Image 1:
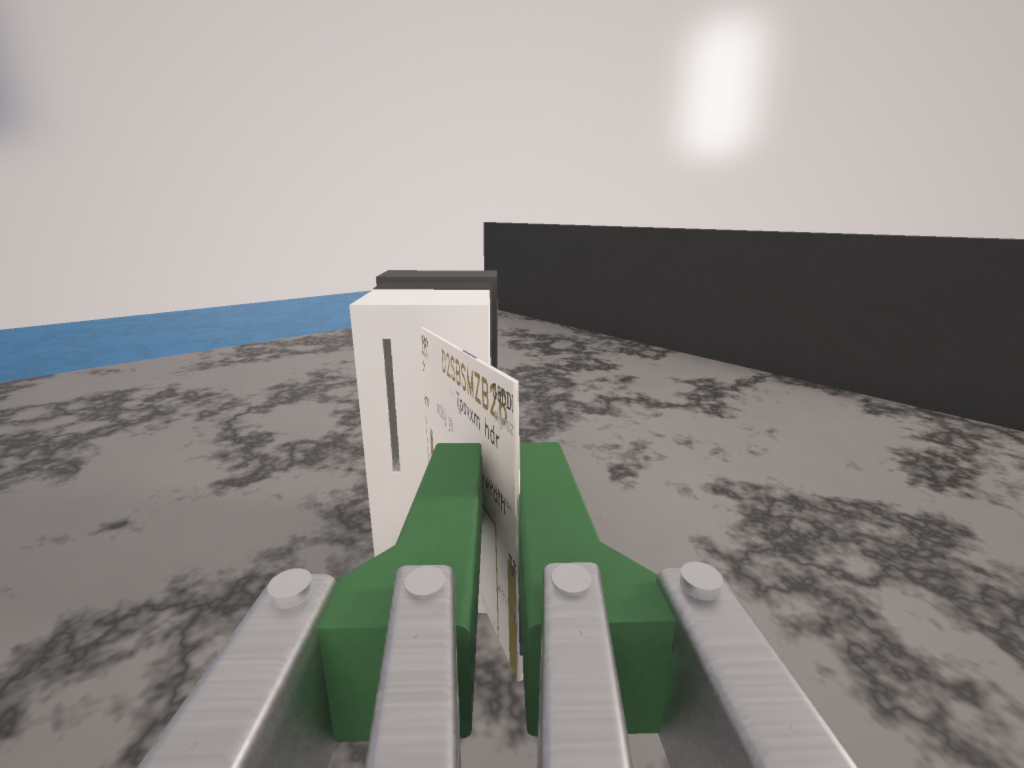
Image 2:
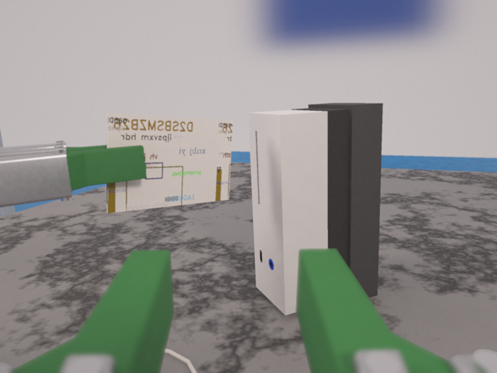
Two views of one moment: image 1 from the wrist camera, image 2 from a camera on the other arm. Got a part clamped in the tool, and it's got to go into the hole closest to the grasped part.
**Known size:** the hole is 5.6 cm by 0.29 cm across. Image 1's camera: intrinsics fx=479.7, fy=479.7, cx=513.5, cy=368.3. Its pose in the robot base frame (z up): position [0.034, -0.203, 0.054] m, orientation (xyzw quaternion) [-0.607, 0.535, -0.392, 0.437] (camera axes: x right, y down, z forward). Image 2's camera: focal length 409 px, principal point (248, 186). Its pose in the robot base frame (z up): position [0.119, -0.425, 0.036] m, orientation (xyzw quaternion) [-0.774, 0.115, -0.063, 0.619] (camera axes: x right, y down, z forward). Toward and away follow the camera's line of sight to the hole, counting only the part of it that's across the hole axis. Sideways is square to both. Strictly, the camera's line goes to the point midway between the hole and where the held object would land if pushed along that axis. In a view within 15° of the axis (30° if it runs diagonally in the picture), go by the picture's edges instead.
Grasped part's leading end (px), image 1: (426, 408)
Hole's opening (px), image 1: (391, 408)
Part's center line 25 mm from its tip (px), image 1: (442, 431)
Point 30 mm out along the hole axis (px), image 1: (372, 443)
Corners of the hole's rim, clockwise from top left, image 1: (382, 339), (390, 339), (400, 471), (393, 471)
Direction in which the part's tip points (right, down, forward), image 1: [-0.34, -0.18, 0.92]
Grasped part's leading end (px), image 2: (230, 160)
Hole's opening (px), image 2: (257, 168)
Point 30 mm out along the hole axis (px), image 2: (219, 173)
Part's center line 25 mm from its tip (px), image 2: (200, 161)
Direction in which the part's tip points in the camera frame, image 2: [0.74, -0.06, 0.67]
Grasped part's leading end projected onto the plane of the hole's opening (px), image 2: (267, 156)
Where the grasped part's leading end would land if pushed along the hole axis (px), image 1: (436, 380)

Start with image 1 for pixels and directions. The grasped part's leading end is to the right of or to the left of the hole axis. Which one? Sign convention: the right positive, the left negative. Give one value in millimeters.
+11.2

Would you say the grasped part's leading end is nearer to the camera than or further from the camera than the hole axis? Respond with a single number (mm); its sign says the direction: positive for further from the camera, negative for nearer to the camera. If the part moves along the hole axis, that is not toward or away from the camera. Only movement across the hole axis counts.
-18.1

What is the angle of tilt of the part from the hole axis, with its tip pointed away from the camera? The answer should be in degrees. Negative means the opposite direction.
+14.6

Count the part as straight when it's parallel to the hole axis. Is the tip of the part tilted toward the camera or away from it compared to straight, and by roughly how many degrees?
Away from the camera, 14.6°

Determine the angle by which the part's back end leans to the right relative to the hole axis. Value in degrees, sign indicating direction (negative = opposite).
+13.3

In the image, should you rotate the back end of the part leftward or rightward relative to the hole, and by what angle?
Leftward, 13.3°
